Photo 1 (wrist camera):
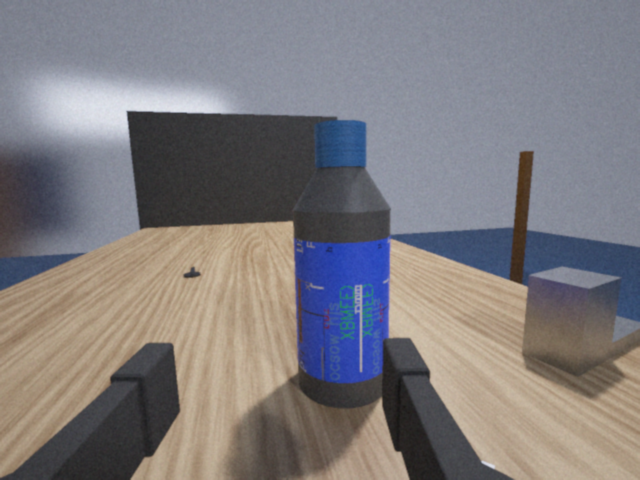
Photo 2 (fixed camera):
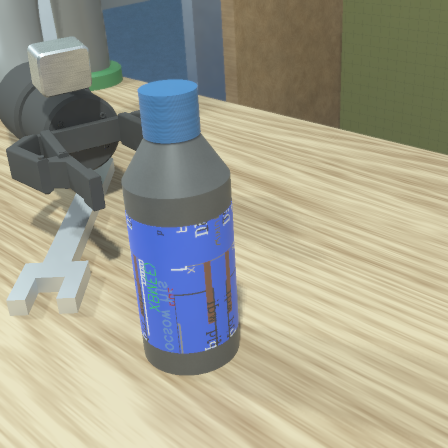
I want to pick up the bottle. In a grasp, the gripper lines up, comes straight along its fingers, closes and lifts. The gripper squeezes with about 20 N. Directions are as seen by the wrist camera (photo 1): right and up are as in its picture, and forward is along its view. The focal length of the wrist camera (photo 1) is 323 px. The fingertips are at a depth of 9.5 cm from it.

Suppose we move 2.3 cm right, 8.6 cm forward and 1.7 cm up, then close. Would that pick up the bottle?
Yes

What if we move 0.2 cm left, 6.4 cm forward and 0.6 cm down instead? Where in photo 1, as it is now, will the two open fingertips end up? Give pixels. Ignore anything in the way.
(231, 334) and (353, 332)

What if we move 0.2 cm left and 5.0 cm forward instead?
(221, 330) and (355, 327)
